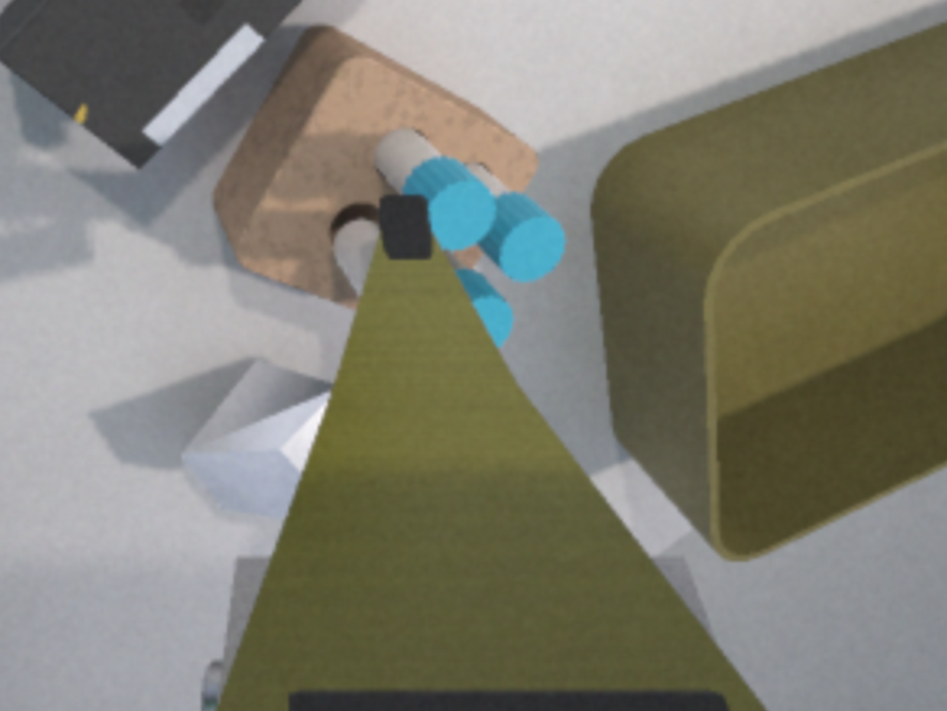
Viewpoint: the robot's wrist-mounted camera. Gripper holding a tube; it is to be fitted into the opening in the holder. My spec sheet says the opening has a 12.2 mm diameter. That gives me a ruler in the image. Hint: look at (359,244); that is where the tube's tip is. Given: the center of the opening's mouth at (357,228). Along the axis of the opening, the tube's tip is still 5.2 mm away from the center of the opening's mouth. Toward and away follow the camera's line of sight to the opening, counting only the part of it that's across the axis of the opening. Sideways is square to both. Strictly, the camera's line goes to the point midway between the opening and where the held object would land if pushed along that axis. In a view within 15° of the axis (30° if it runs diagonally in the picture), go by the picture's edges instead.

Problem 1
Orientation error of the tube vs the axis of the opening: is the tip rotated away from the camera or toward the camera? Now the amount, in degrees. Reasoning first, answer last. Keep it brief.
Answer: If it were straight, the tube would be seen about 34° from end-on
It's seen about 22° from end-on
Its back end leans 34 - 22 = 12° toward the camera, so its tip points away from the camera
Final answer: 12° away
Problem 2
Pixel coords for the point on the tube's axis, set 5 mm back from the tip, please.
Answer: (364,252)
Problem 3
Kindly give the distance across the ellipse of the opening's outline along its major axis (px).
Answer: 59
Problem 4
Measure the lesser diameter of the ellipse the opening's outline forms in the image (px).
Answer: 49
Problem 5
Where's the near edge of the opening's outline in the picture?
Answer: (343,208)
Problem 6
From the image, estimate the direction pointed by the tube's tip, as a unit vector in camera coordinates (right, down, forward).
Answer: [-0.21, -0.25, 0.94]
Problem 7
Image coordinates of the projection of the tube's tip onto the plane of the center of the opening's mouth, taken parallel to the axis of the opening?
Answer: (350,233)
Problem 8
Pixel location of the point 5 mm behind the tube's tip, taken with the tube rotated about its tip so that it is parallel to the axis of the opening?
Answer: (367,256)
